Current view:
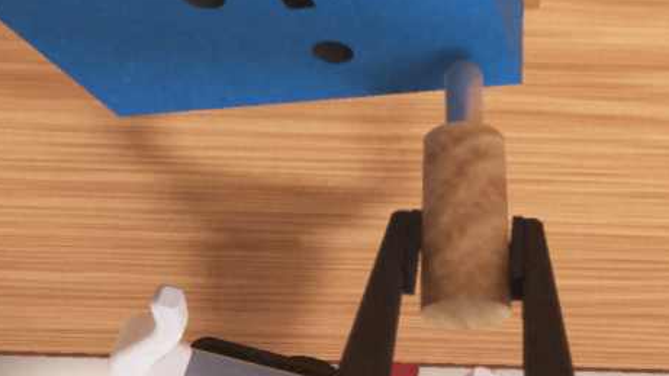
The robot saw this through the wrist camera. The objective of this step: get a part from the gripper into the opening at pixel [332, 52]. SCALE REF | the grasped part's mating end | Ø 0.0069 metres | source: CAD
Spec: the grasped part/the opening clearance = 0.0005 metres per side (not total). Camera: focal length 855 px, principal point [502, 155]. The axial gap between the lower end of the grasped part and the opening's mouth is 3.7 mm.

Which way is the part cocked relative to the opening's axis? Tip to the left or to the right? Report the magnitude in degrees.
2.4 degrees left
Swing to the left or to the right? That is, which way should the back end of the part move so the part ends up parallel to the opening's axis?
Left
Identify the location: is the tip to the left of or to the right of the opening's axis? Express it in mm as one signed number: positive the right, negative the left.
24.2
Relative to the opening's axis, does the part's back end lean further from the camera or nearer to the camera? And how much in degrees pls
4.6 degrees nearer
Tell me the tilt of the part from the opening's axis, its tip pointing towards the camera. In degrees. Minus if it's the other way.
-4.6
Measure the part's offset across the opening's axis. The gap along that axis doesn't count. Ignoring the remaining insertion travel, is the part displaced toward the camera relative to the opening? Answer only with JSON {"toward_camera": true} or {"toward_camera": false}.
{"toward_camera": true}
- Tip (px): [463, 67]
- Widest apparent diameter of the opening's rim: 43 px
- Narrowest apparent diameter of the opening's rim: 22 px
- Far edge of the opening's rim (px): [333, 63]
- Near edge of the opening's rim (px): [332, 41]
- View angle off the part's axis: 53.9 degrees
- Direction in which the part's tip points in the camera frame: [-0.03, -0.86, 0.50]
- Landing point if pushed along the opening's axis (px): [464, 50]
